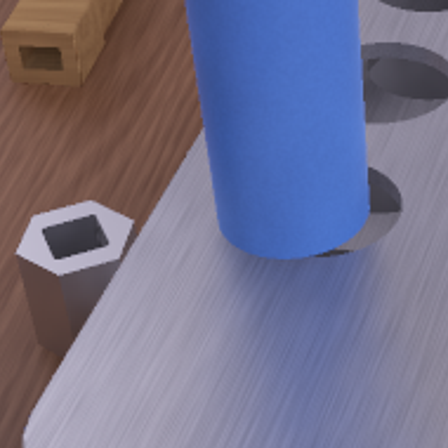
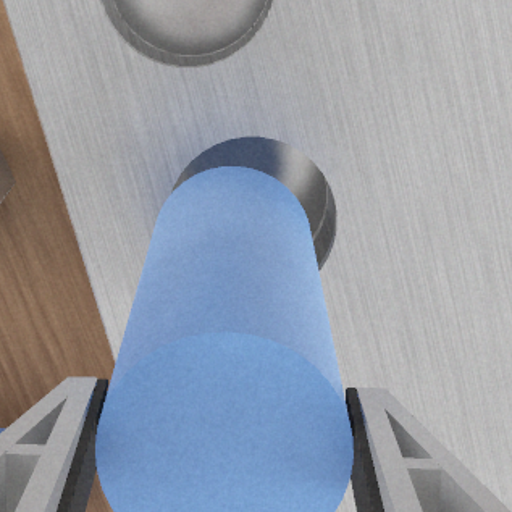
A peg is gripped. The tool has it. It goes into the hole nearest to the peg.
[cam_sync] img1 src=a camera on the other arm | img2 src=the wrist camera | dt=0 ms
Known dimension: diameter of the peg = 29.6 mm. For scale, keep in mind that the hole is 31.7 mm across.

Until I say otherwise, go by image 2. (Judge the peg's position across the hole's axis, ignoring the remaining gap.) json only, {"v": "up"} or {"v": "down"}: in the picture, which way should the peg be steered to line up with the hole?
{"v": "up"}
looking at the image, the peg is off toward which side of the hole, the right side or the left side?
the left side
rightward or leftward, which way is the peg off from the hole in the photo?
leftward
